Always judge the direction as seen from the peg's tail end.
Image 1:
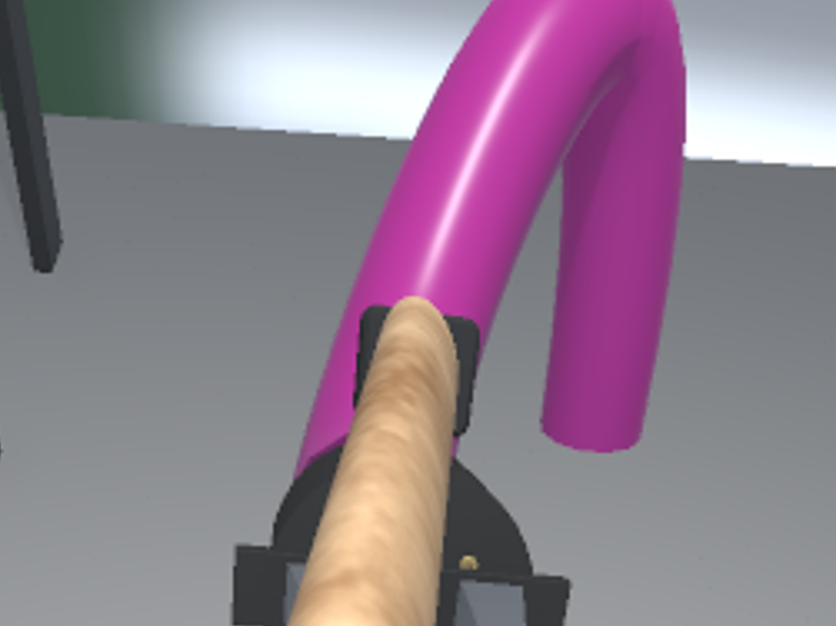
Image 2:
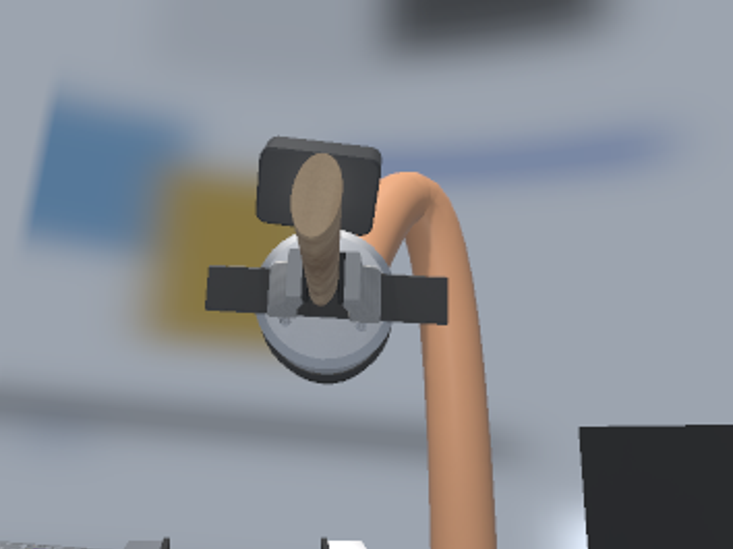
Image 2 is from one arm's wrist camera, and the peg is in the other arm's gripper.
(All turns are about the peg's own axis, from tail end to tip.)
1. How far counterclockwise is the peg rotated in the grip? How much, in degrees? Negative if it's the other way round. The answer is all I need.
7

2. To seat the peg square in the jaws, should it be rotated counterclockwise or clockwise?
Clockwise
